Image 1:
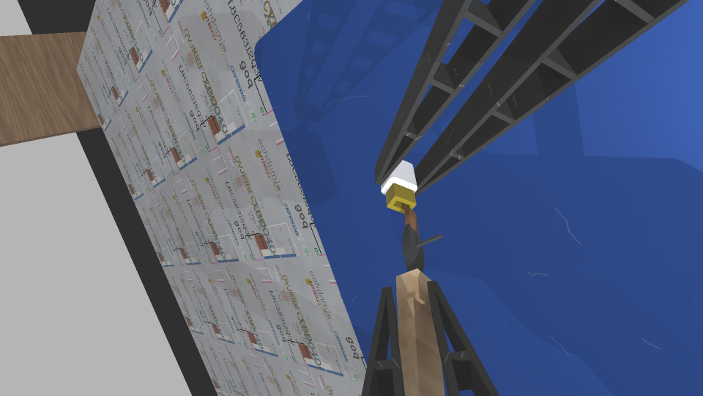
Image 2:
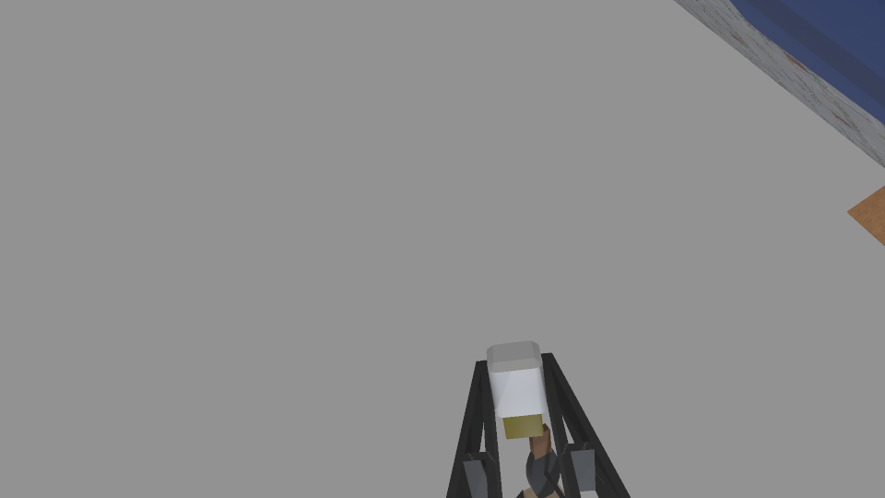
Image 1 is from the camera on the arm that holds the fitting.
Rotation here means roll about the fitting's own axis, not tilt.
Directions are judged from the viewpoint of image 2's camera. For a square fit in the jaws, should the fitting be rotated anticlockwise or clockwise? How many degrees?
28.9° anticlockwise
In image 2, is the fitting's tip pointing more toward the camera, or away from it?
toward
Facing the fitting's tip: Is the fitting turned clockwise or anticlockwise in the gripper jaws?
clockwise
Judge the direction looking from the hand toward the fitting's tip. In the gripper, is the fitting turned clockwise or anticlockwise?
anticlockwise
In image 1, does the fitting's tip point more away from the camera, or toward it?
away
